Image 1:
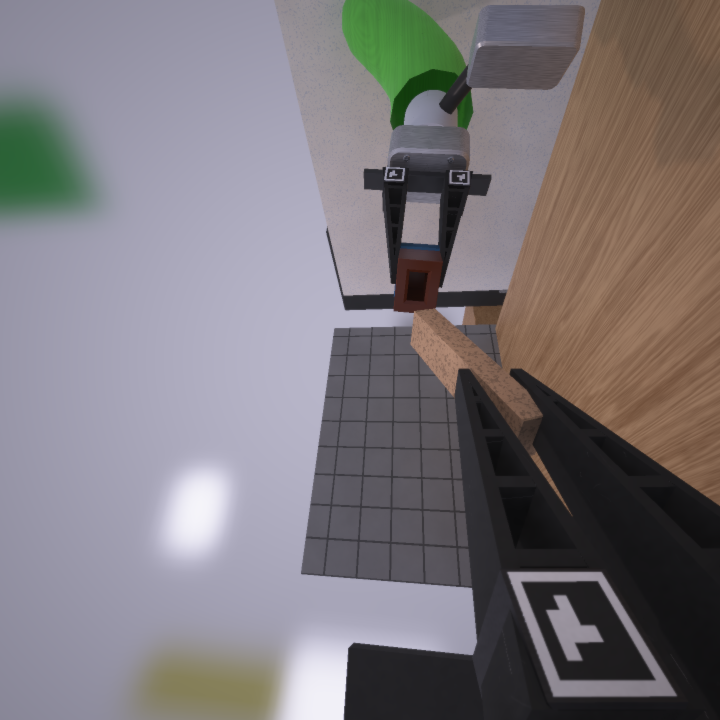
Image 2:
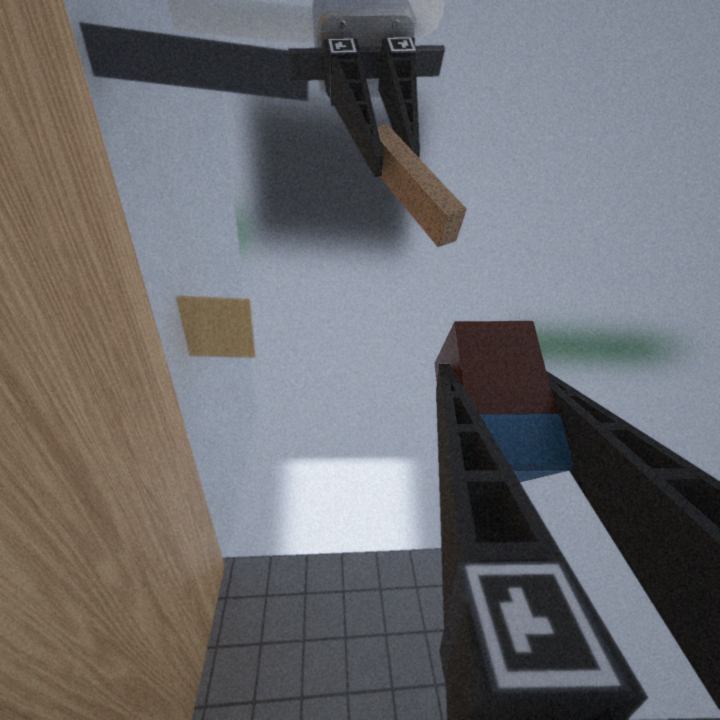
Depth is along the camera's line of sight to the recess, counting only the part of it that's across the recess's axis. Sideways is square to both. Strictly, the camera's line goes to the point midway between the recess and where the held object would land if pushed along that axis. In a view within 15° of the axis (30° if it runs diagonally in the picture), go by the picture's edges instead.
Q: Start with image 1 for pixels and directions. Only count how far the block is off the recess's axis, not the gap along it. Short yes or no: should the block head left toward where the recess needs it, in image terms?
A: Yes
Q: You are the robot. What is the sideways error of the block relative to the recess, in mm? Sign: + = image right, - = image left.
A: +2 mm
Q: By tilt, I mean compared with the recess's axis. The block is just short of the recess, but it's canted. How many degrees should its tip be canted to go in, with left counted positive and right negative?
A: -24°
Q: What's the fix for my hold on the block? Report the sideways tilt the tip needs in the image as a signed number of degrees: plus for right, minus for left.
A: 24°
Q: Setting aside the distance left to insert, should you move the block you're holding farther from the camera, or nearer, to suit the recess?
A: Nearer
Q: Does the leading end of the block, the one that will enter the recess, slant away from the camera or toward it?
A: toward
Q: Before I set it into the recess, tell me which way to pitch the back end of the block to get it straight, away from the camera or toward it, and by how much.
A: Toward the camera by 8°
